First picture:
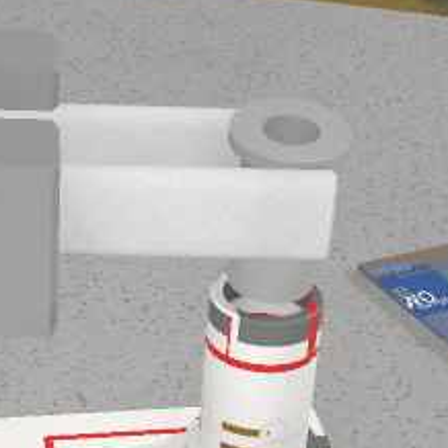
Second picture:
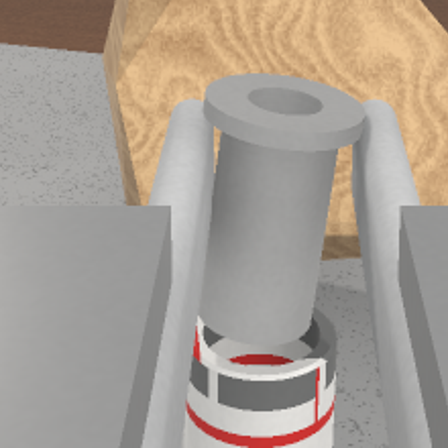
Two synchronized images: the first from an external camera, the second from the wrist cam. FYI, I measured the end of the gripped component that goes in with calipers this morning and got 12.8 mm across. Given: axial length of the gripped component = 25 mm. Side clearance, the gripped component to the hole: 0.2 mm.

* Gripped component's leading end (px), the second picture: (254, 312)
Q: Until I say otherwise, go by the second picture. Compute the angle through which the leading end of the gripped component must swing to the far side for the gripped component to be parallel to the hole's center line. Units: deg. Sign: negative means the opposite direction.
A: 1
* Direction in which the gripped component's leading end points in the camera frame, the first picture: [-0.08, 0.74, 0.67]
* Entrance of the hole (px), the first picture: (267, 293)
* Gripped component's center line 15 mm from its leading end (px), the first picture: (282, 192)
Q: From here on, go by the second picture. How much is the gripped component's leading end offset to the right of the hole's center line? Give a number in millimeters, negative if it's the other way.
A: -0.9
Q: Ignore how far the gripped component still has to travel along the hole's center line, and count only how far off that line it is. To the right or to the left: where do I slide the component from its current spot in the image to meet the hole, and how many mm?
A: To the right, 0.9 mm
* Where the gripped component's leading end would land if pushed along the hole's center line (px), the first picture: (268, 290)
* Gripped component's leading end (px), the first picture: (269, 278)
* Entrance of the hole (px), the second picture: (261, 331)
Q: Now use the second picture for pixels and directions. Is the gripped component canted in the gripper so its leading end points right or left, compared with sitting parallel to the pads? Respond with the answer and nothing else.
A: Left
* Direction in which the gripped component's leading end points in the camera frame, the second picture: [-0.14, 0.97, 0.21]
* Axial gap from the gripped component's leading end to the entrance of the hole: 2.2 mm
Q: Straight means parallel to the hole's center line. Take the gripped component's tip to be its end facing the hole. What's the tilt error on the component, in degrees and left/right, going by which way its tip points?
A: 6° left
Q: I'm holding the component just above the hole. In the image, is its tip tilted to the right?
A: No
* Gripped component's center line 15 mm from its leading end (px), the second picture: (272, 189)
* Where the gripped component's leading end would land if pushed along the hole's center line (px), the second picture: (253, 330)
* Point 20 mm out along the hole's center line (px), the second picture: (266, 165)
